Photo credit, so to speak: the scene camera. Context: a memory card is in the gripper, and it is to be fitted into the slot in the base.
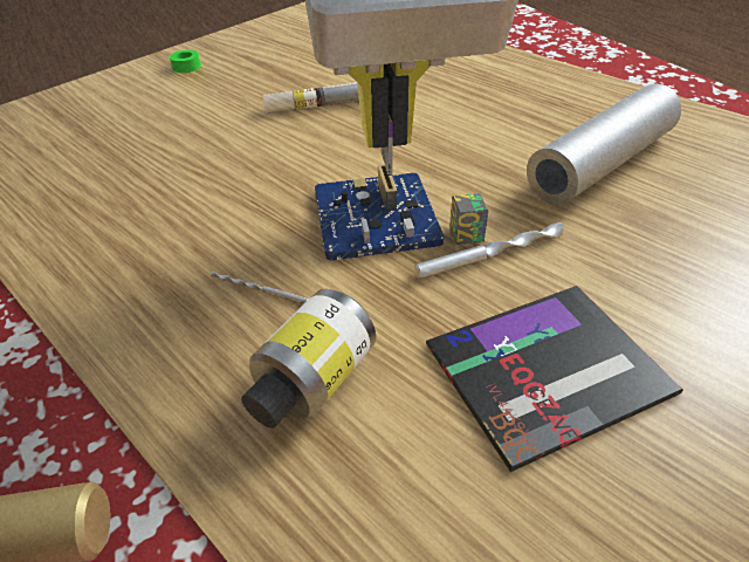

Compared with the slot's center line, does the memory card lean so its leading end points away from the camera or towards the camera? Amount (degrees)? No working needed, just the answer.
0 deg

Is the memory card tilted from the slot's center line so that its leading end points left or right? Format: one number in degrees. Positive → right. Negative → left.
0

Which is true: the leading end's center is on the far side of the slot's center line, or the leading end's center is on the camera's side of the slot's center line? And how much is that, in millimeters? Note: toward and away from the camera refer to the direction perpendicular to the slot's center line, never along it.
0.0 mm
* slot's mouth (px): (386, 177)
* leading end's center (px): (386, 164)
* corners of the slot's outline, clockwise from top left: (380, 166), (385, 165), (393, 188), (388, 189)
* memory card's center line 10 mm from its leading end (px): (386, 148)
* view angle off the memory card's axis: 58 deg
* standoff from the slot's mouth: 8.7 mm
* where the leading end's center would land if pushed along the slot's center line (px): (386, 177)
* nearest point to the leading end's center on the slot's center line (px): (386, 163)
